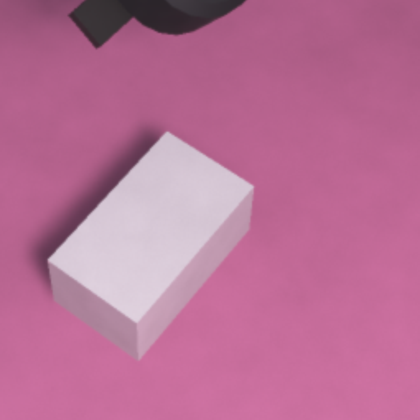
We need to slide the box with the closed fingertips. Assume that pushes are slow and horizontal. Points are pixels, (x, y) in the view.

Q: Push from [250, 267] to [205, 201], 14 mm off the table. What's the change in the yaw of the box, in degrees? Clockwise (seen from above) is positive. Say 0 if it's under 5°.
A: -25

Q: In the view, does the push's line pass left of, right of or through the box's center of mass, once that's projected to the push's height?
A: Right of it

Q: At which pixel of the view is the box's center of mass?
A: [152, 244]

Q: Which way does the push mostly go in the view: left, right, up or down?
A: up
